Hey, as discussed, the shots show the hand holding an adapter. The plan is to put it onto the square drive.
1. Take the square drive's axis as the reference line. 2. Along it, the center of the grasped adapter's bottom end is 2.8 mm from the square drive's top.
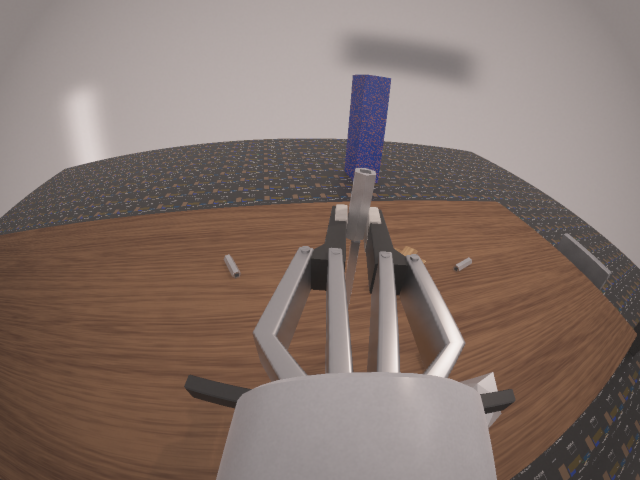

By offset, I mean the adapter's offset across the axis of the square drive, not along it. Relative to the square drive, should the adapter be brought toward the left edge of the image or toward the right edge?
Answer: It should be brought toward the right edge.

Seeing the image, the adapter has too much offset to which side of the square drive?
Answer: The left

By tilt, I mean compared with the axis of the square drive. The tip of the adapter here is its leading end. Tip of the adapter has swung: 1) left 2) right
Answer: 1

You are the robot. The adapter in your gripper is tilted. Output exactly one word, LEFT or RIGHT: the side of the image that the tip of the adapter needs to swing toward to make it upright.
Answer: RIGHT

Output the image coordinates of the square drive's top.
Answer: (355, 239)

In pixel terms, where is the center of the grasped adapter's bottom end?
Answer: (353, 236)

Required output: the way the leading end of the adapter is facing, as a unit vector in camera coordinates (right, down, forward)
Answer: [-0.09, 0.83, 0.56]

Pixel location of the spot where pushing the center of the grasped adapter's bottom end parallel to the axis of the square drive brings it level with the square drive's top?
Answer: (353, 239)
